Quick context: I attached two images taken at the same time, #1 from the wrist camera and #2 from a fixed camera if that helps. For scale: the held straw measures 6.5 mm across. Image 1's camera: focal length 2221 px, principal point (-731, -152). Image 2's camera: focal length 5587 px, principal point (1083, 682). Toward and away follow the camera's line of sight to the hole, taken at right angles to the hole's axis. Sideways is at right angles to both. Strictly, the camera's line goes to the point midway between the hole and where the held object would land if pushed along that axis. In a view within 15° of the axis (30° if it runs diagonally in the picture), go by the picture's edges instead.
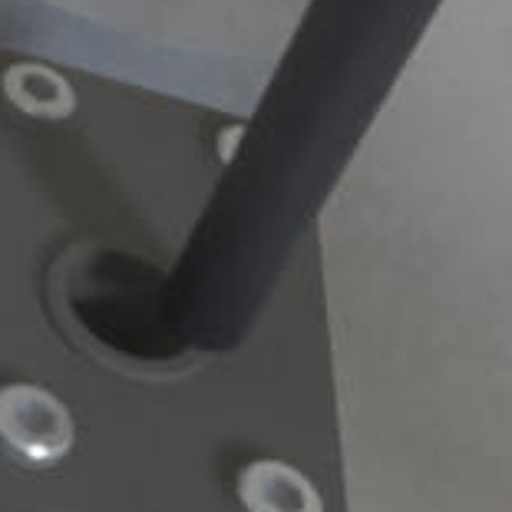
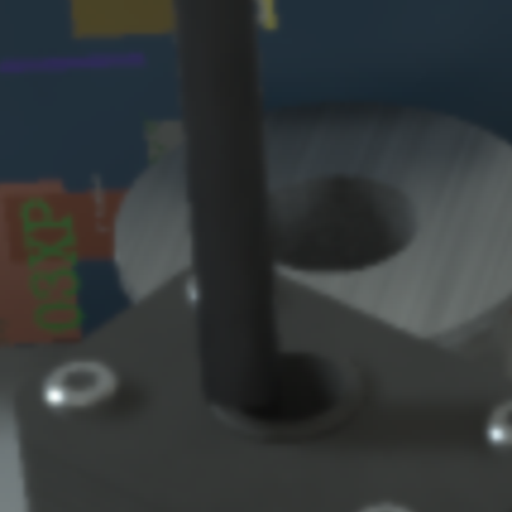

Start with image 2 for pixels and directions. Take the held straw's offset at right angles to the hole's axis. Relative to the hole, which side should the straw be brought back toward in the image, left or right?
Right
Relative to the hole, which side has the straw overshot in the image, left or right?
Left
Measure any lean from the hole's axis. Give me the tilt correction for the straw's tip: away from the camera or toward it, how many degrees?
Away from the camera, 9°
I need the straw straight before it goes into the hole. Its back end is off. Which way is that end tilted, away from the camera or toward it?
Away from the camera.
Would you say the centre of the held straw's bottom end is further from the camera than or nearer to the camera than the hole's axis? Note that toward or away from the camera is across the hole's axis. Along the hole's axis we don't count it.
nearer
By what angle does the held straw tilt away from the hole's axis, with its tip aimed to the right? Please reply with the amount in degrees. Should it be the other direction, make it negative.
-1
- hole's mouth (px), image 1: (130, 304)
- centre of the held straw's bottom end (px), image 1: (204, 313)
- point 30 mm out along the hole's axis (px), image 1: (314, 36)
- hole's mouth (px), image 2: (287, 386)
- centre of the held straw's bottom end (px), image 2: (242, 390)
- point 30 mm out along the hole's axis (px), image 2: (259, 80)
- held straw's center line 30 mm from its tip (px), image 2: (218, 51)
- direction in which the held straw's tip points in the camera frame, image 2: [-0.01, 0.86, 0.50]
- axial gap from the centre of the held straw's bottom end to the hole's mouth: 2 mm
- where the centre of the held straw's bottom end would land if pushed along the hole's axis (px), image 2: (244, 411)
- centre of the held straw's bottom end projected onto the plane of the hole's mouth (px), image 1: (192, 329)
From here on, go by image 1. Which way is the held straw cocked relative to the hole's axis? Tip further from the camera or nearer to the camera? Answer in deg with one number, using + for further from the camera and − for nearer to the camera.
8
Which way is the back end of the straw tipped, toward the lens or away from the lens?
Toward the lens
